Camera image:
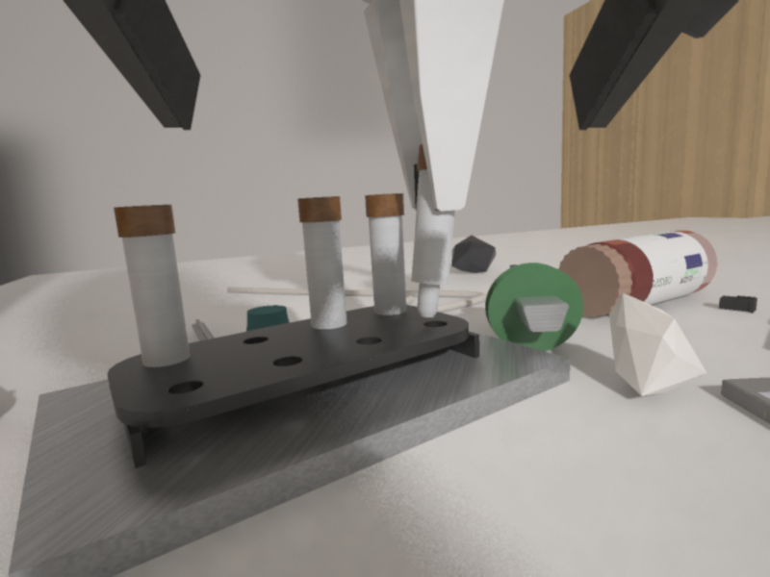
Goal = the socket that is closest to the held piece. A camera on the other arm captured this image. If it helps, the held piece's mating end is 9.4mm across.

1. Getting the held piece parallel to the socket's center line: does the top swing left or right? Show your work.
Bottom at (426, 316)
30 mm back along its center line: (432, 250)
If it were straight, that would be at (424, 250)
The difference has a component of 8.1 px right
At about 2.26 px/mm, that's 8.1 / 2.26 = 3.6 mm
Its top leans asin(3.6 / 30) = 7° that way, so its bottom points left
Final answer: left

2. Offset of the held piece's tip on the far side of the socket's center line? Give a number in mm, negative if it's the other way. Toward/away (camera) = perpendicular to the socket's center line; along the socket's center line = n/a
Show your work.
Bottom at (426, 316), socket at (435, 323)
Gap along the axis ≈ 3.7 mm
Pushed straight in, it lands at (427, 324)
Its miss has a component of 0.1 px farther from the camera
Scale that way ≈ 0.59 px/mm
Offset = 0.1 / 0.59 = 0.2 mm
Final answer: 0.2

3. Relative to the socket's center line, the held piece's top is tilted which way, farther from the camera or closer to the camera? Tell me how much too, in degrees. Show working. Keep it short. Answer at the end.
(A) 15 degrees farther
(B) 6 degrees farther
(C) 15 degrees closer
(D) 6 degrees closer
If it were straight, the held piece would be seen about 75° from end-on
It's seen about 81° from end-on
Its top leans 81 - 75 = 6° farther from the camera, so its bottom points closer to the camera
Final answer: B
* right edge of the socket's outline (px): (447, 323)
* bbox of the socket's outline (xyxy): [423, 320, 447, 327]
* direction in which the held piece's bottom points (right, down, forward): [-0.07, 0.99, 0.11]
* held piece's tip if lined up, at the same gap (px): (435, 315)
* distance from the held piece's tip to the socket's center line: 3.7 mm
